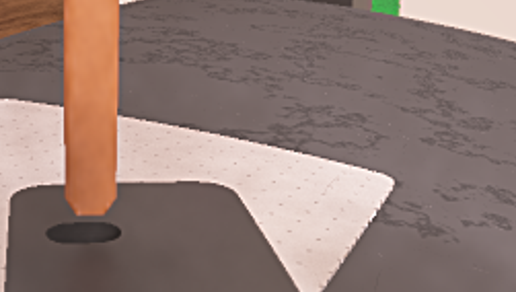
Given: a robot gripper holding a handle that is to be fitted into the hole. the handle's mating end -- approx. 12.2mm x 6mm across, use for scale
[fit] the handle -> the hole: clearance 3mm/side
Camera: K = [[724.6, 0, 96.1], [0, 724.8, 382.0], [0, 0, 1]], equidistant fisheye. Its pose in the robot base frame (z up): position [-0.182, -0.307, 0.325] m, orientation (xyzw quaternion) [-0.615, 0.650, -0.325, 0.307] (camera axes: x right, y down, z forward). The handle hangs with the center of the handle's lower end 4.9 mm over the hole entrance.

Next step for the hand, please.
Swing the handle's tail end 6 deg to the near side, pivoting on its leading end. Then slide it straight in.
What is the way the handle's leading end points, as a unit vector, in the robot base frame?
[-0.10, 0.01, -0.99]
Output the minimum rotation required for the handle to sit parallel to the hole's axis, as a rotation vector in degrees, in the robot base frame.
[-1, -6, 0]
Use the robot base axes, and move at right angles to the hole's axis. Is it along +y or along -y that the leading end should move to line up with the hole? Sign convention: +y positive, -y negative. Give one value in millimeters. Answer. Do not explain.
1.7
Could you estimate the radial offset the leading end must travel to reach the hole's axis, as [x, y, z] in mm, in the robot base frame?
[-0.5, 1.7, 0.0]
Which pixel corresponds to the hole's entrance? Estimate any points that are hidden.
(83, 232)
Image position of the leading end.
(90, 212)
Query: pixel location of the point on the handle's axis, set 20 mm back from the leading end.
(90, 131)
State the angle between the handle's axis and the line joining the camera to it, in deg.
73
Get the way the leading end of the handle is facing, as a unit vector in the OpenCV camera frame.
[-0.01, 0.86, 0.51]
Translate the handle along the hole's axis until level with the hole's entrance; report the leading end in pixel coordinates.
(90, 231)
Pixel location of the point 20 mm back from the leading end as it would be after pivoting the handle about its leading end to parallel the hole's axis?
(90, 133)
